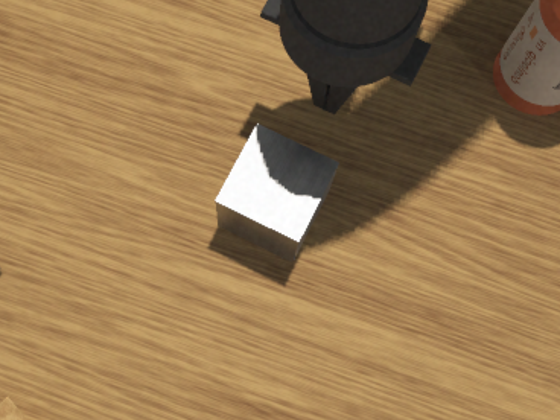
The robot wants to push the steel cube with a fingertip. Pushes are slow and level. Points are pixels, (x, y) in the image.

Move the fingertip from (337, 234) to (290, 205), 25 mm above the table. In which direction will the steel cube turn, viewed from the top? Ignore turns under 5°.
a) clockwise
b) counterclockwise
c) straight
c

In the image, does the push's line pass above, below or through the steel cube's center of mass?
Through it

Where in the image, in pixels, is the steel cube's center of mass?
(275, 195)
